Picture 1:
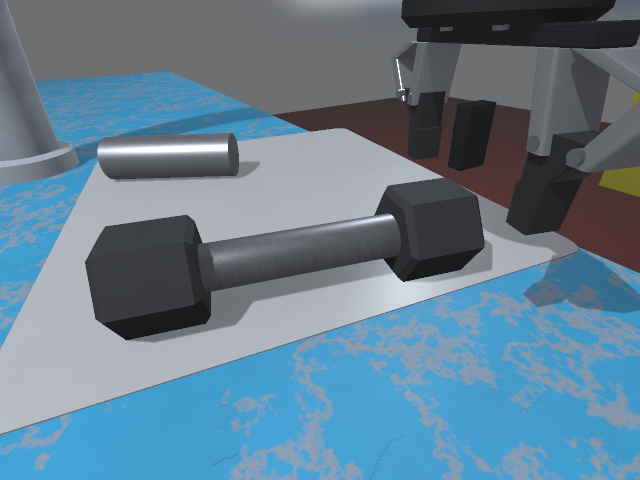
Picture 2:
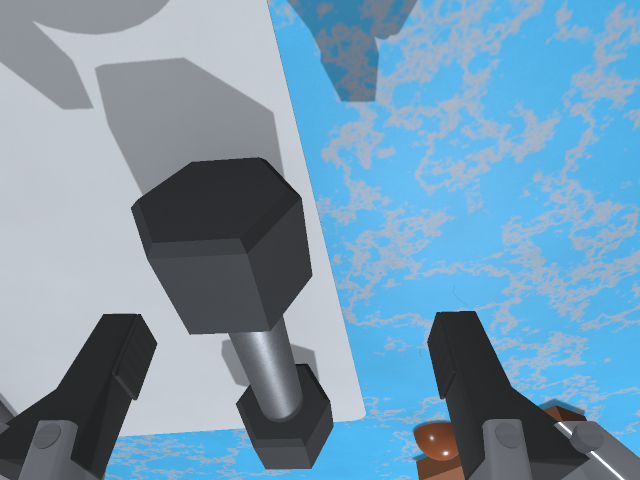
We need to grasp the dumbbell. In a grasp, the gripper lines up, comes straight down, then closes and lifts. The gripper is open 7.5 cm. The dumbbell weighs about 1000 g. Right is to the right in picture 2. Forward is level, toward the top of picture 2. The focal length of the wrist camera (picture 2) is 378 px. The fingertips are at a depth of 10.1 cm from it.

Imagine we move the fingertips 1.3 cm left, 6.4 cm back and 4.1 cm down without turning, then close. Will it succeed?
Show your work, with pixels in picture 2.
Open fingertips: [193, 331] and [356, 330]
Their height above the table: 1.8 cm
Way in: clear.
The fingers overlap it by 1.7 cm from their tips.
Width at the pads: 2.4 cm
Once gripped, the pads press on it head-on.
Weight: about 1000 g
Center of mass: [265, 353], 1.0 cm horizontally from the middle of where it's gripped
The pads can hold that.
Answer: Yes

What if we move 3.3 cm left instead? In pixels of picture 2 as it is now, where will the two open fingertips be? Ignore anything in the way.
[28, 327] and [308, 325]
